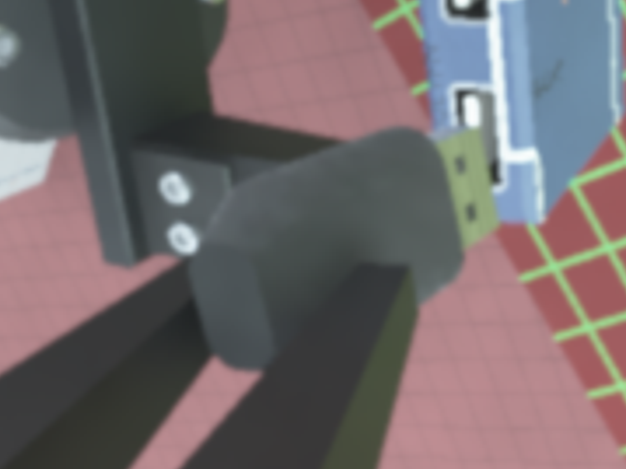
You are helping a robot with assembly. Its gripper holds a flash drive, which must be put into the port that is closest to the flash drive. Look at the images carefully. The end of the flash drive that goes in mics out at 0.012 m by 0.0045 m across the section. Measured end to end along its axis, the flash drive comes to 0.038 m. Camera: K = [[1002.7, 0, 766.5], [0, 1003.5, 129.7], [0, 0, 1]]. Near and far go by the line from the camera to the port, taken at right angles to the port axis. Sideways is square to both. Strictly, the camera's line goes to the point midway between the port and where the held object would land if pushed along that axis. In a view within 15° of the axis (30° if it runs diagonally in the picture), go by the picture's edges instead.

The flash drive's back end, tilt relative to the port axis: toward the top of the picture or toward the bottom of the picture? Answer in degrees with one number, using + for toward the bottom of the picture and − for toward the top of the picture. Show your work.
Tip at [472, 176]
30 mm back along its center line: [298, 271]
If it were straight, that would be at [331, 316]
The difference has a component of 55.3 px toward the top of the picture
At about 12.13 px/mm, that's 55.3 / 12.13 = 4.6 mm
Its back end leans asin(4.6 / 30) = 9° that way, so its tip points toward the bottom of the picture
=> -9
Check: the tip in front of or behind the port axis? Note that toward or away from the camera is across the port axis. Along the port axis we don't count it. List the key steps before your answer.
Tip at [472, 176], port at [478, 137]
Gap along the axis ≈ 9.9 mm
Pushed straight in, it lands at [504, 144]
Its miss has a component of 13.4 px toward the viewer
Scale that way ≈ 7.21 px/mm
Offset = 13.4 / 7.21 = 1.9 mm
=> in front
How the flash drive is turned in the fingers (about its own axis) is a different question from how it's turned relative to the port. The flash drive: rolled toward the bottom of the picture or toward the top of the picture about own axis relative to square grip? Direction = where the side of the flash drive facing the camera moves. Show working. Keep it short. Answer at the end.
Across its tip, its midline runs from [461, 124] to [483, 227]
Square in the fingers, that would run from [469, 124] to [475, 227]
So it's rolled about 10° toward the top of the picture
=> up
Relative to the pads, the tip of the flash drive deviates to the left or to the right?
right
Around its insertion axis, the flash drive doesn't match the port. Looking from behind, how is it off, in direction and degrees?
Counter-clockwise by 11°
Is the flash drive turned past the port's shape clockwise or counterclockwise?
counterclockwise
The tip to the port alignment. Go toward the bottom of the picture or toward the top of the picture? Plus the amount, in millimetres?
up, 2.8 mm
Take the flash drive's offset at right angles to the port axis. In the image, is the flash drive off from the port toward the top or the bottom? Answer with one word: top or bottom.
bottom
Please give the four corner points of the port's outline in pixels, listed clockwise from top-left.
[452, 86], [495, 89], [503, 187], [462, 184]
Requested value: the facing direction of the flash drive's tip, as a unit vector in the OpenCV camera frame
[0.20, -0.22, 0.95]
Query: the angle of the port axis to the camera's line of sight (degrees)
31 degrees
